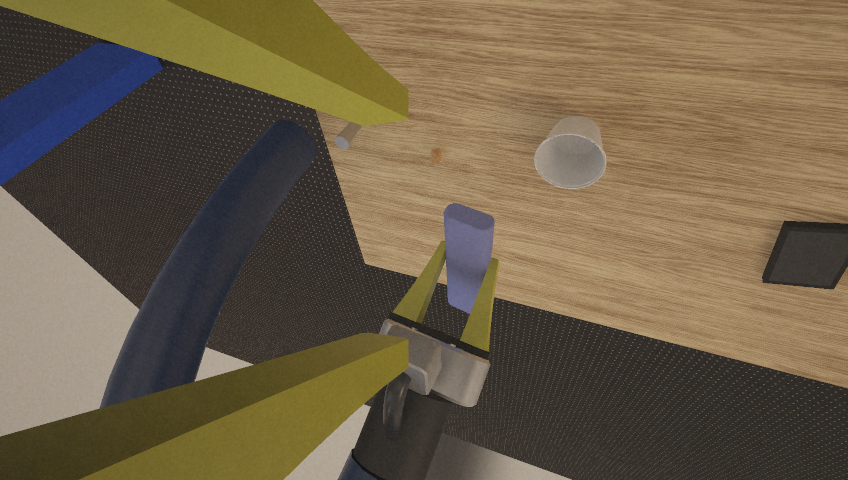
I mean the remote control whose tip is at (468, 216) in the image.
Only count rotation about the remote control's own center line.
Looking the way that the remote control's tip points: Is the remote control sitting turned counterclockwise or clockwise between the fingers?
Counterclockwise
